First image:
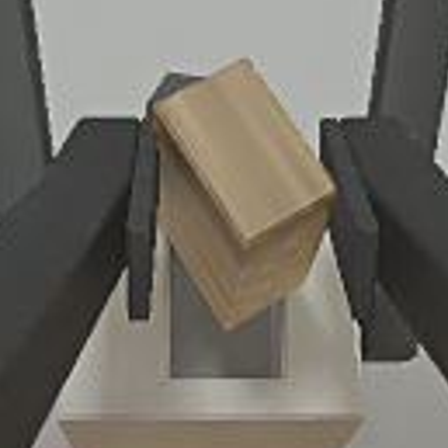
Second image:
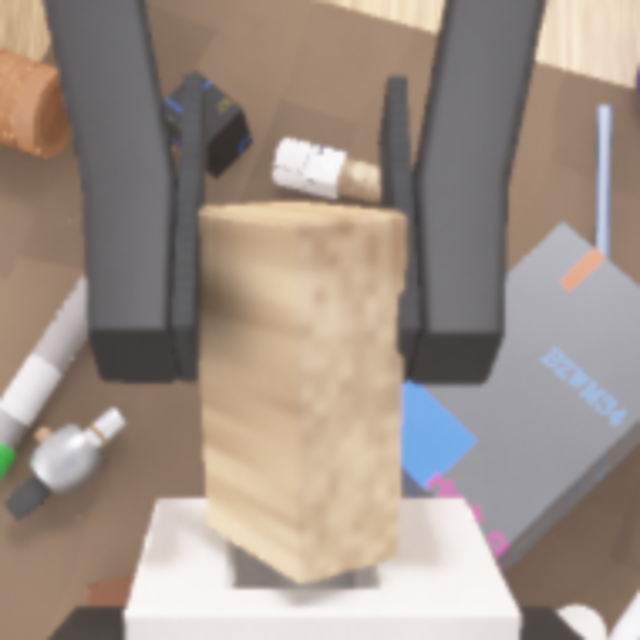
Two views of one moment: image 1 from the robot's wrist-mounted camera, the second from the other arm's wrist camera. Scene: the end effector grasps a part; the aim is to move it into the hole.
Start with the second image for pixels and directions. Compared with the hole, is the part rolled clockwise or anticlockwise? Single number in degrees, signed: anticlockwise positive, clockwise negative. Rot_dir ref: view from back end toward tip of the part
+31
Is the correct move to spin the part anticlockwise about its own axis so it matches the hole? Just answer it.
No
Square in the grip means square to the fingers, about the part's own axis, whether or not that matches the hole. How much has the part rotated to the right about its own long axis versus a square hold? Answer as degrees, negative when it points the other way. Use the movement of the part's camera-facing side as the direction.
+31
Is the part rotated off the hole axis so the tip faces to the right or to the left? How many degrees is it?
1 deg right
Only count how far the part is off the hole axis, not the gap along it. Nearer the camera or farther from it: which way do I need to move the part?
Farther from it.
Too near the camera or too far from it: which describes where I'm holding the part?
Too near the camera.
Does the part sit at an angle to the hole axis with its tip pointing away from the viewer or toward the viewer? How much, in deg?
1 deg toward
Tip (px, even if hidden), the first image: (226, 249)
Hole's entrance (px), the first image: (224, 295)
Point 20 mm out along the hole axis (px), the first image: (230, 249)
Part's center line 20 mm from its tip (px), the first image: (236, 199)
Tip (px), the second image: (299, 544)
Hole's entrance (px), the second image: (300, 545)
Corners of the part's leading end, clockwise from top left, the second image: (214, 530), (297, 510), (390, 559), (301, 584)
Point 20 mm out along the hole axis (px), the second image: (301, 385)
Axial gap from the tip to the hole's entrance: 2.7 mm
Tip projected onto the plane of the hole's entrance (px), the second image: (299, 566)
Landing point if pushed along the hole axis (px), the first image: (226, 255)
